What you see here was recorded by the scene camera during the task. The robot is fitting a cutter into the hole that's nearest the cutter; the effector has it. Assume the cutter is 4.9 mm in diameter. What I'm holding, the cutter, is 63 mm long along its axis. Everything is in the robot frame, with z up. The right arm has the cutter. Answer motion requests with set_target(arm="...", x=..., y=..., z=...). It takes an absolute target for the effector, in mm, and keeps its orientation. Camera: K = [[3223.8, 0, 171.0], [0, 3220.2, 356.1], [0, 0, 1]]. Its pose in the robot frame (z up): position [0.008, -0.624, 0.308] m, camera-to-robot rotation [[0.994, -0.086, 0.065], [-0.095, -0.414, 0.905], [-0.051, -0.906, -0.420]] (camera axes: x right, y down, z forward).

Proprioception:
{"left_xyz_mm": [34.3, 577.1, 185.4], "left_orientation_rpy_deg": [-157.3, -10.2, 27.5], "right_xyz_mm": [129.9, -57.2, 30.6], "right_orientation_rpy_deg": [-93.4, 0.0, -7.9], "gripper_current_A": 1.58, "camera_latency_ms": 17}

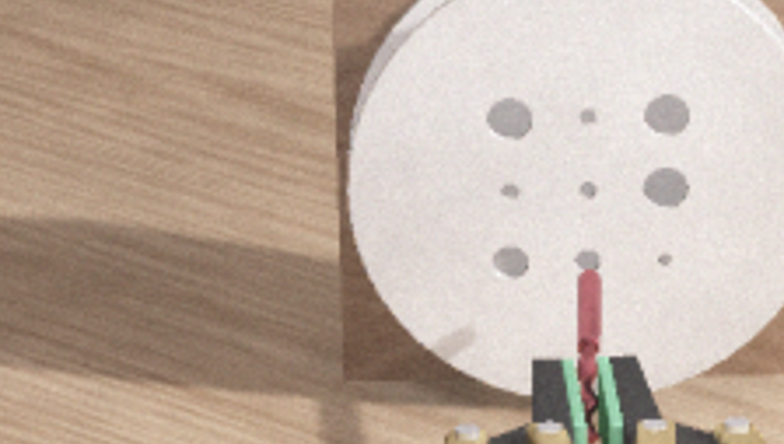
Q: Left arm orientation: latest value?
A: [-157.3, -10.2, 27.5]
